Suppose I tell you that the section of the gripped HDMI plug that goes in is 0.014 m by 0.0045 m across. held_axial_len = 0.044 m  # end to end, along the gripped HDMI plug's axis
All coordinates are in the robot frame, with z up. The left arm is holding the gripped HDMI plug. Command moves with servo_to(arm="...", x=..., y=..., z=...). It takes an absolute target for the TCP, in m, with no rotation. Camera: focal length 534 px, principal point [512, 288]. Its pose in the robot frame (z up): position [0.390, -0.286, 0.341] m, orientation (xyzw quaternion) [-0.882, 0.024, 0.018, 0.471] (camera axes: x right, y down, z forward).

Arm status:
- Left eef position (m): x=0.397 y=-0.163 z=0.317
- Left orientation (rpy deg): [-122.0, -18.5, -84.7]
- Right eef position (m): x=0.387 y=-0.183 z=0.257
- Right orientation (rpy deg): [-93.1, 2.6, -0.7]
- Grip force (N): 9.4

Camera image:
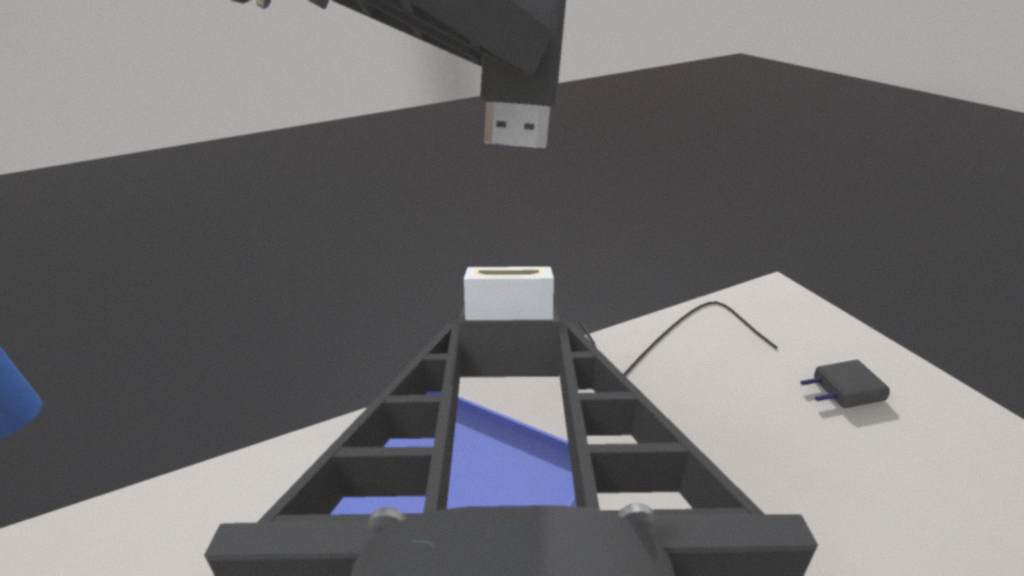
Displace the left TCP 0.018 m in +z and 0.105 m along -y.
servo_to(arm="left", x=0.397, y=-0.268, z=0.335)
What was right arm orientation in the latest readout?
[-93.1, 2.6, -0.7]
